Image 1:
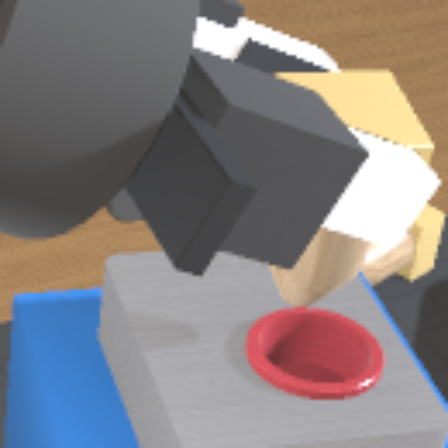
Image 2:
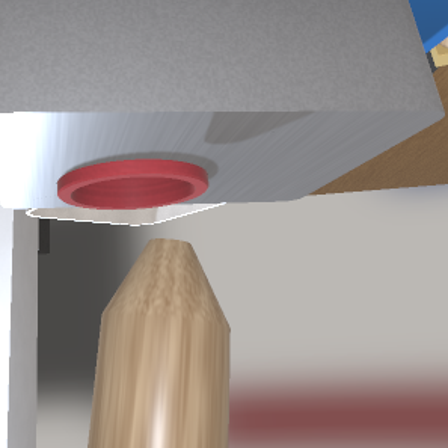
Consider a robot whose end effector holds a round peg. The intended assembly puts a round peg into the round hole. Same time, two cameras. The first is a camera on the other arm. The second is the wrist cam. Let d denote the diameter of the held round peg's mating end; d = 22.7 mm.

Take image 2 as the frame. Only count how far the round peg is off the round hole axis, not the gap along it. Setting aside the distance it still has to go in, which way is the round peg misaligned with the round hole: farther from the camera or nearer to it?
Nearer
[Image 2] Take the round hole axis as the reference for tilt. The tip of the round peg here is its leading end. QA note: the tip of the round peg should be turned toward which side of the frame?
Left
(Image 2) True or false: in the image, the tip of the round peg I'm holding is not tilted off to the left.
True
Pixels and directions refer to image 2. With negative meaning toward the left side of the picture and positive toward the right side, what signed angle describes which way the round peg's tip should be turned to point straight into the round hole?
-9°
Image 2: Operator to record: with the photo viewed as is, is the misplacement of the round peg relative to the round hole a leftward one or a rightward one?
Rightward
